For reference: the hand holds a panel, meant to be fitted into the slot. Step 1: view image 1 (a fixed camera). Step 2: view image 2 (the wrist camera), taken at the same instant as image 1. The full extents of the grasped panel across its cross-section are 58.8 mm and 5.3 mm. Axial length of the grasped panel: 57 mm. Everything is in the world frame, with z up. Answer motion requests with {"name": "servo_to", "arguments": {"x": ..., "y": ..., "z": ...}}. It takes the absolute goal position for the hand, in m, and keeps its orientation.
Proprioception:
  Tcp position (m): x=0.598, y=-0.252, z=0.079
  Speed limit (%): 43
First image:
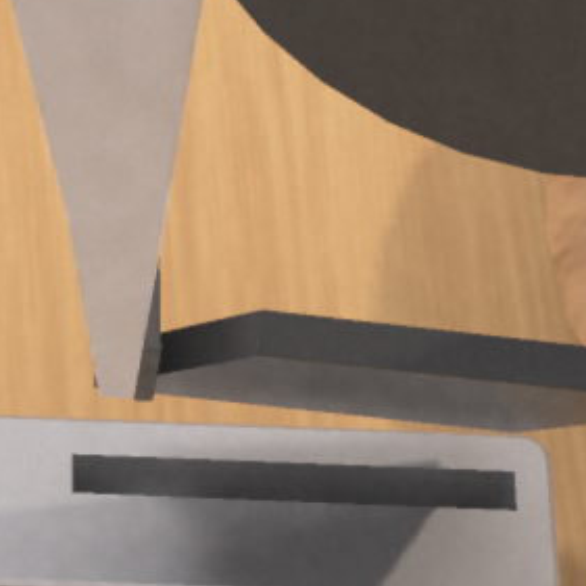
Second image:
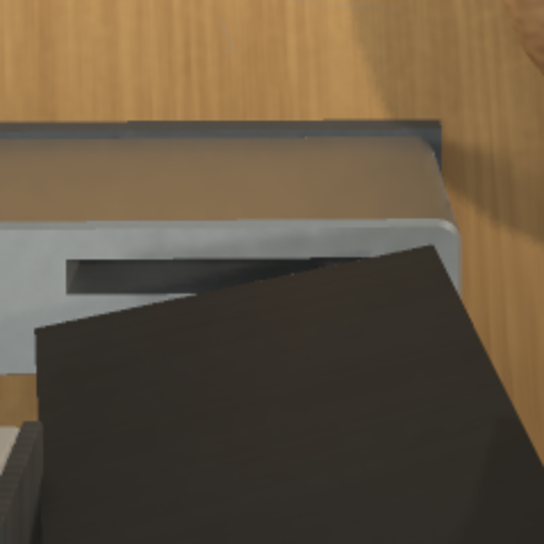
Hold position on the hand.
{"name": "servo_to", "arguments": {"x": 0.598, "y": -0.252, "z": 0.079}}
